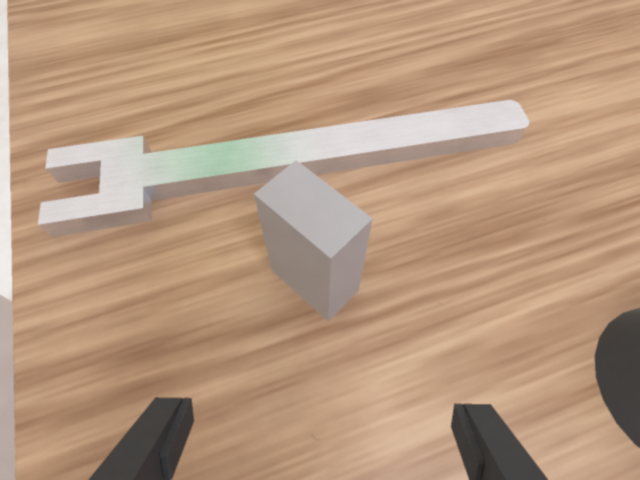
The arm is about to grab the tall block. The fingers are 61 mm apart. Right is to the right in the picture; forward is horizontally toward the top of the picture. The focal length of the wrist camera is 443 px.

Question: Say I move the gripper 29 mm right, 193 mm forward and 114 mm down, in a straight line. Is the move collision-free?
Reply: No.

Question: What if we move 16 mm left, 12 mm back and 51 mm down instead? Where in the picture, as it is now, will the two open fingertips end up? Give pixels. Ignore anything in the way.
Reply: (179, 470) and (367, 474)

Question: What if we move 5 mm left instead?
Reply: (172, 408) and (430, 414)
